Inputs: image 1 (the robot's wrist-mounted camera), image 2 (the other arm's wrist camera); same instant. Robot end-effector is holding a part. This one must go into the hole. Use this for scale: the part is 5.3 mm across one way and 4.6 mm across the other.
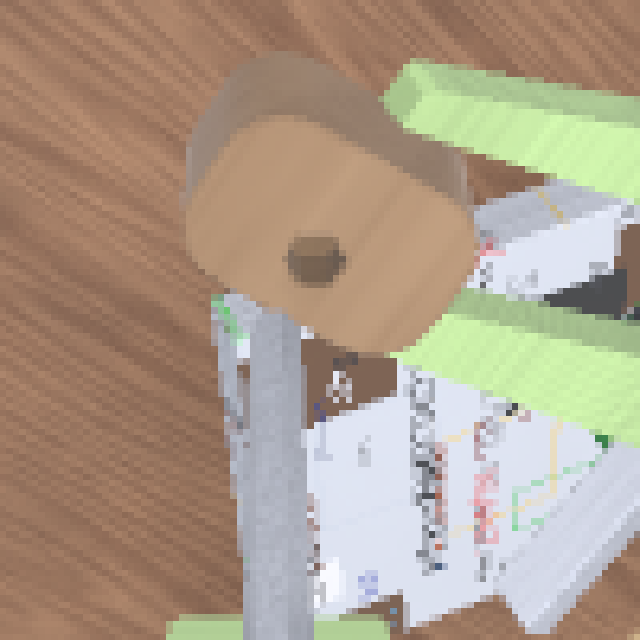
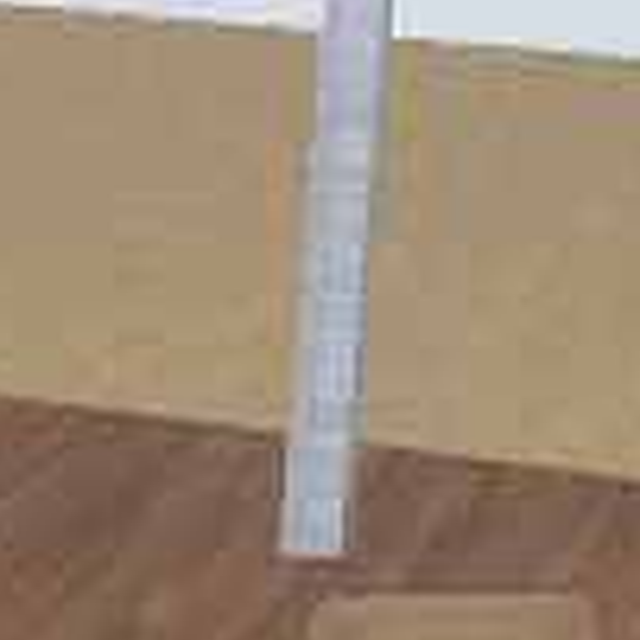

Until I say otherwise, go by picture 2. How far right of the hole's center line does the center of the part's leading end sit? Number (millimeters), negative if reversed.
-7

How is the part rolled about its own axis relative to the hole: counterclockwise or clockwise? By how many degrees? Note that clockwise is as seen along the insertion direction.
Can't tell exactly from this view: probably between 4.0 degrees clockwise and 26.0 degrees counterclockwise. I'd look again from closer, or from another side.

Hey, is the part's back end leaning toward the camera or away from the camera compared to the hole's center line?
away

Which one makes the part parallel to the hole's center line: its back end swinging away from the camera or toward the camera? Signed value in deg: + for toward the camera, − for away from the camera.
3.1

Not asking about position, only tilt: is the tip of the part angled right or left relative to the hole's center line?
left

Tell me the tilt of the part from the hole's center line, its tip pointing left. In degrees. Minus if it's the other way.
5.5

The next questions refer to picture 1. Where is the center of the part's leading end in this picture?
(274, 333)

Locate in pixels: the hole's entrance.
(314, 261)

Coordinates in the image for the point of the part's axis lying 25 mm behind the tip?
(276, 448)

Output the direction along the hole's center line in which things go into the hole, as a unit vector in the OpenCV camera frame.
[-0.02, -0.52, 0.85]

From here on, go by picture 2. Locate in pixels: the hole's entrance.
(415, 600)

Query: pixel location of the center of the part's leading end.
(314, 558)

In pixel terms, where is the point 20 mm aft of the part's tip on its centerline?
(335, 288)

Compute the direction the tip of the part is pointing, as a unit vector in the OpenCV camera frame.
[-0.08, 1.00, -0.05]

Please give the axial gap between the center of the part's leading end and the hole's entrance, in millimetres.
3

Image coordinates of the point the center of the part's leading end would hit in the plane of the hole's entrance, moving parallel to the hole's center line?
(315, 602)

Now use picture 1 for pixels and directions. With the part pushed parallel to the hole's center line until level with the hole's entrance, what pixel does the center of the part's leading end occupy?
(274, 317)

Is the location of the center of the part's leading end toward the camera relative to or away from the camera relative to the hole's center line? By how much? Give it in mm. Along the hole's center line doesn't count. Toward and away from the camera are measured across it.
6 mm away
